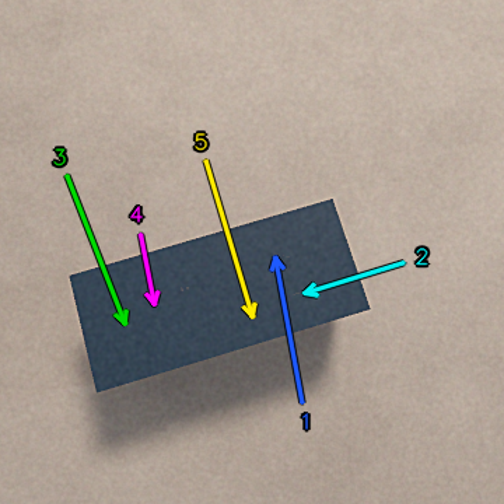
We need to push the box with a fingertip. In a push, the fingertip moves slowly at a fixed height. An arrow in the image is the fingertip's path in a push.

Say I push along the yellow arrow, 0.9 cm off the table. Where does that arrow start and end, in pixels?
From [206, 161] to [252, 316]

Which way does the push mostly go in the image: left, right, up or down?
down

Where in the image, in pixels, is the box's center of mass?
[222, 298]

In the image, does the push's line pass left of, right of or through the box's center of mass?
Right of it

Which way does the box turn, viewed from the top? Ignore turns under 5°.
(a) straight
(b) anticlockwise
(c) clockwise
c
